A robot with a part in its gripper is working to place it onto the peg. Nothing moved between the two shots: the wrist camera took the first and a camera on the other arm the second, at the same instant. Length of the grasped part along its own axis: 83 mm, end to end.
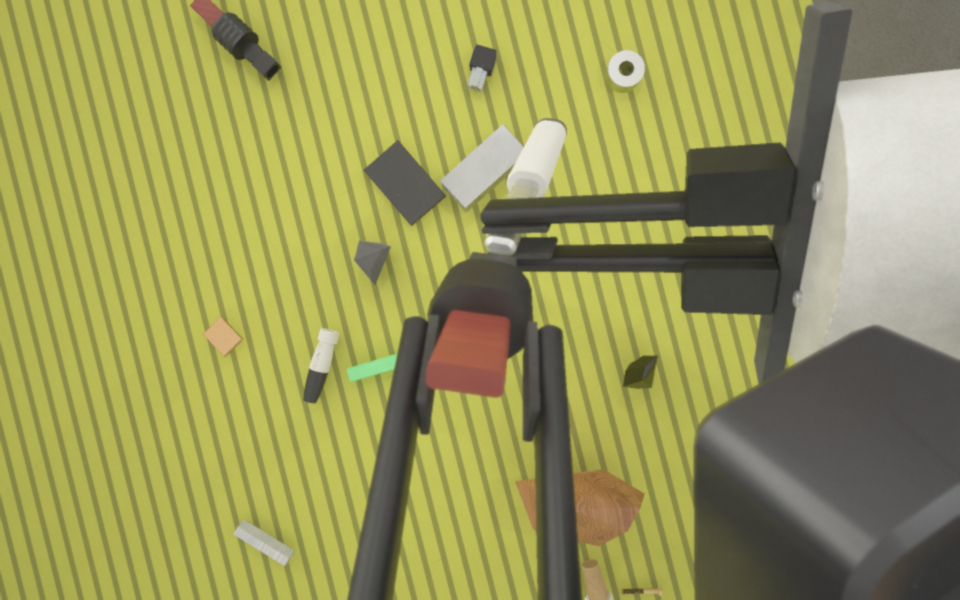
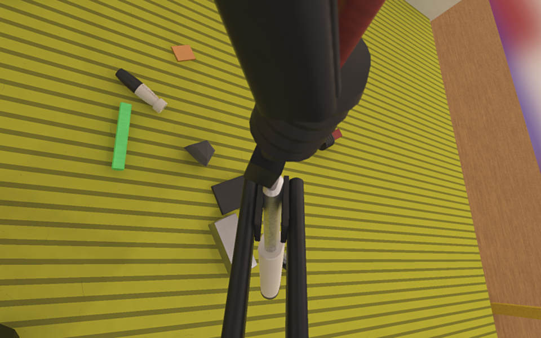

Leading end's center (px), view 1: (492, 270)
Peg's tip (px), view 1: (499, 248)
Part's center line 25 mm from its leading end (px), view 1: (487, 290)
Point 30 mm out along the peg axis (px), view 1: (478, 295)
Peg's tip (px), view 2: (273, 182)
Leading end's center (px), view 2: (263, 165)
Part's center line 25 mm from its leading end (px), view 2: (284, 129)
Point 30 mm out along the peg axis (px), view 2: (274, 125)
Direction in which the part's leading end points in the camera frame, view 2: [-0.26, 0.41, 0.87]
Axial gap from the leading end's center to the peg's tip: 0.84 cm
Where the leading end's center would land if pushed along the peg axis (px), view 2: (263, 179)
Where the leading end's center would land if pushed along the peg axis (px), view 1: (497, 257)
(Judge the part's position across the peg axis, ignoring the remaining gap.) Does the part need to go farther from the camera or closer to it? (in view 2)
Closer to the camera, by 1.4 mm.
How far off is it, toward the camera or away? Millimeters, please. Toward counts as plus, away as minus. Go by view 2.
-1.4 mm
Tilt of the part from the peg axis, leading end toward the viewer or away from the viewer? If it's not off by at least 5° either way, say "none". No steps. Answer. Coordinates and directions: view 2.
Away
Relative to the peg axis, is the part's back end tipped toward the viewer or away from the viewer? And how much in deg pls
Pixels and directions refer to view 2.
12.6° toward
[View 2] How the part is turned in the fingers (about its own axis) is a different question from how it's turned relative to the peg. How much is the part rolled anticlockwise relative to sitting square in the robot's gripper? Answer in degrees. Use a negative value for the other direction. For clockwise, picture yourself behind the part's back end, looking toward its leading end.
-3.4
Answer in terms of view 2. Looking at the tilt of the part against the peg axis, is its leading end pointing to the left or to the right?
Left
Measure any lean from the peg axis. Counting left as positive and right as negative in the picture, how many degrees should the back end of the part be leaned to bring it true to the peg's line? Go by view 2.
14.9°
